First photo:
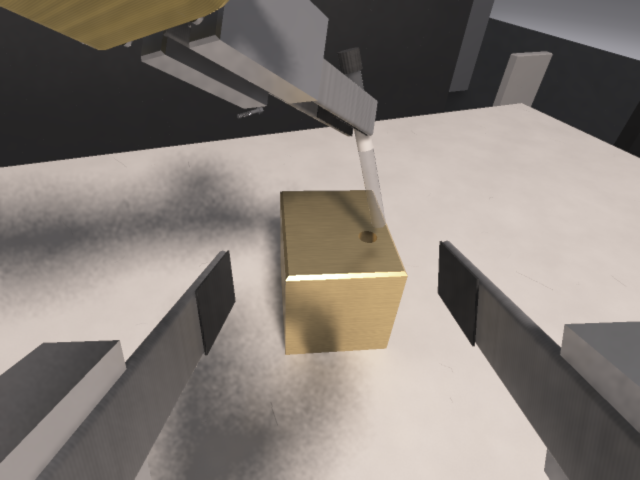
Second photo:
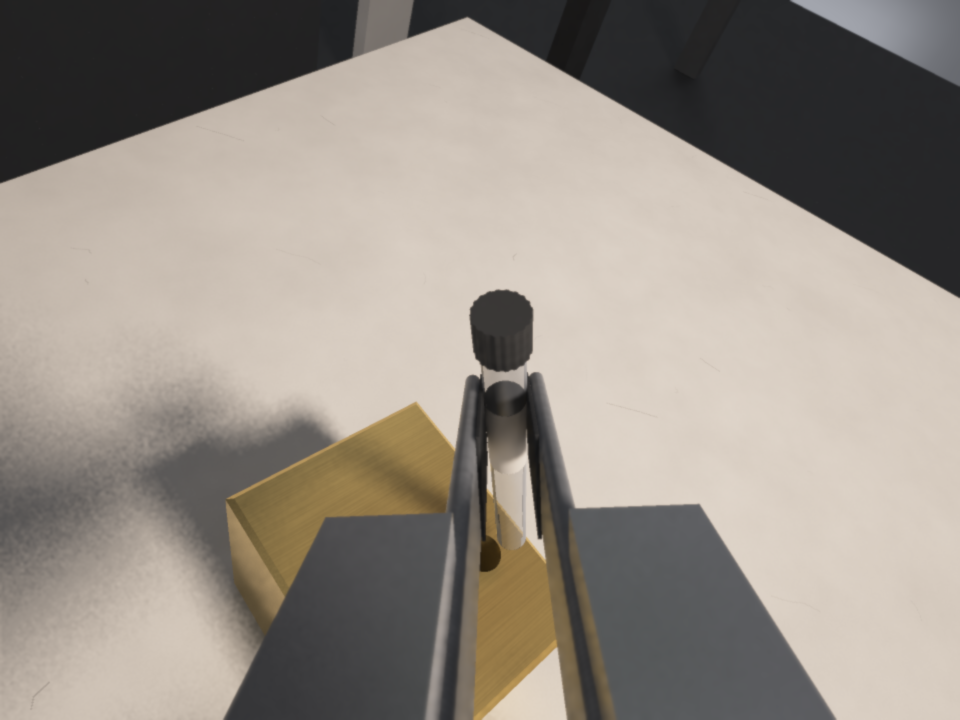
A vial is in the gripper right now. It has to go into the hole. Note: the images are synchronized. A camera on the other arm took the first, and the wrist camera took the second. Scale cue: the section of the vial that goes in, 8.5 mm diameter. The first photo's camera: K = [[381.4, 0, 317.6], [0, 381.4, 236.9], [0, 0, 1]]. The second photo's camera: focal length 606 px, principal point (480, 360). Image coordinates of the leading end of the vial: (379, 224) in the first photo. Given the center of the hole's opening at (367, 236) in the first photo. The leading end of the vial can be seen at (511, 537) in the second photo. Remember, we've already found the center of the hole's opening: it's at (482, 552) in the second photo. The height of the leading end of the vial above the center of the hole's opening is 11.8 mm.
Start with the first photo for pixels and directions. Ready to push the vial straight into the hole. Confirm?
No. Swing the vial's upper end 18.2 degrees right and 4.9 degrees toward the camera, pivoting on its tip. Move the vial 5 mm left and 1 mm away from the camera. Then slide it straight in.
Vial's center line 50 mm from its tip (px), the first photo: (365, 146)
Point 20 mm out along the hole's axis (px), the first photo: (372, 211)
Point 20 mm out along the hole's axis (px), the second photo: (501, 525)
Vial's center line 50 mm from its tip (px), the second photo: (507, 454)
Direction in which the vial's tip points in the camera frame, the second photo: [0.06, 0.61, 0.79]
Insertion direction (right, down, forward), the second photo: [-0.27, 0.61, 0.74]
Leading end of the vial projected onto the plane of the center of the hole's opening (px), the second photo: (499, 552)
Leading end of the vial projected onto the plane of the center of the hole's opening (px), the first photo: (376, 239)
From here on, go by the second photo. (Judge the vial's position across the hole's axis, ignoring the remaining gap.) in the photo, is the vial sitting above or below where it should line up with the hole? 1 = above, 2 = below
1
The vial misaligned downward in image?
No
